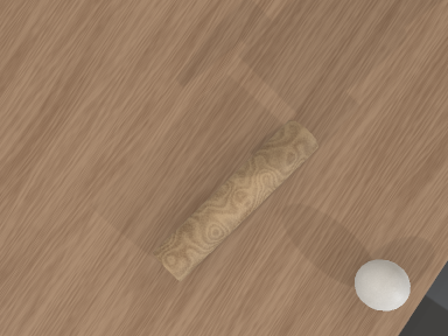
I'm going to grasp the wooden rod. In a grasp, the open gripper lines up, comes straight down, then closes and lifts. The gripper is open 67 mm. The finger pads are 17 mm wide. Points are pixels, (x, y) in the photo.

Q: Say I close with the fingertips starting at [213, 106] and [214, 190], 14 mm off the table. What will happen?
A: A finger hits the wooden rod on the way in.
